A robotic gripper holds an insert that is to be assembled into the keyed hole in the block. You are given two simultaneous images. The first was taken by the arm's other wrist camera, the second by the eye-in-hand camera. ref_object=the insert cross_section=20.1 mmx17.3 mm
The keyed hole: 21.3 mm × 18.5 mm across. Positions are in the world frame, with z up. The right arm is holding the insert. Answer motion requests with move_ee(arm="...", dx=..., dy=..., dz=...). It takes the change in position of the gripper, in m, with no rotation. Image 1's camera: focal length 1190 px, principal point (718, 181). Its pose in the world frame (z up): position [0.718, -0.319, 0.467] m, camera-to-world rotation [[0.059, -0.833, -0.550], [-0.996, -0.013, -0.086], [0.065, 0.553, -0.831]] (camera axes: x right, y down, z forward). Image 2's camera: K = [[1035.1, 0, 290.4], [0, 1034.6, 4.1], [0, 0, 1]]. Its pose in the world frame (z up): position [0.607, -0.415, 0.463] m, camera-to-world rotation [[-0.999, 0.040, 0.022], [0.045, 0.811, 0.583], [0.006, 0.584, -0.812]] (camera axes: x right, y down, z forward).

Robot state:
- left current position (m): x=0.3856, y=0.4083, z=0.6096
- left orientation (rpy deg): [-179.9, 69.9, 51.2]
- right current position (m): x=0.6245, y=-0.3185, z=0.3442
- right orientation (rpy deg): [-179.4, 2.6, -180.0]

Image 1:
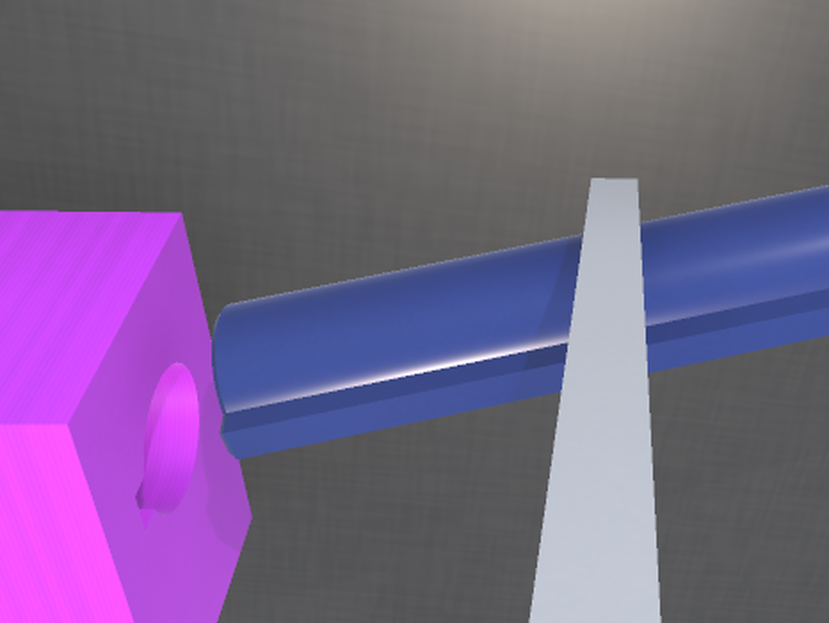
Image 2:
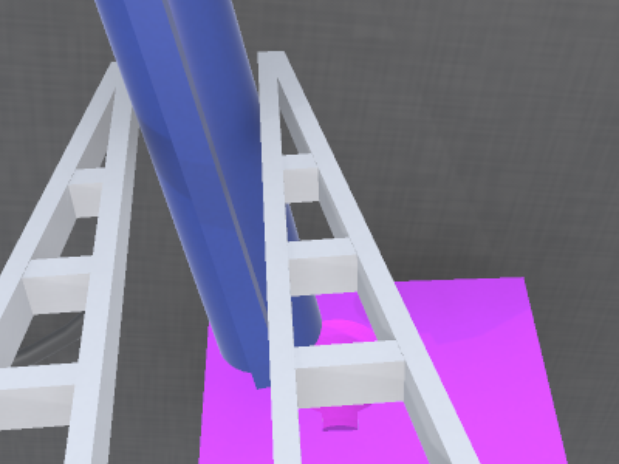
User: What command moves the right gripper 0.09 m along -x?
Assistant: move_ee(arm="right", dx=-0.0900, dy=0.0000, dz=0.0000)

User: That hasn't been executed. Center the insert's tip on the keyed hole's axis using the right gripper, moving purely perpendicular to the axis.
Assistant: move_ee(arm="right", dx=-0.0107, dy=0.0000, dz=-0.0004)

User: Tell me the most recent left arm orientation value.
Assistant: [-179.9, 69.9, 51.2]
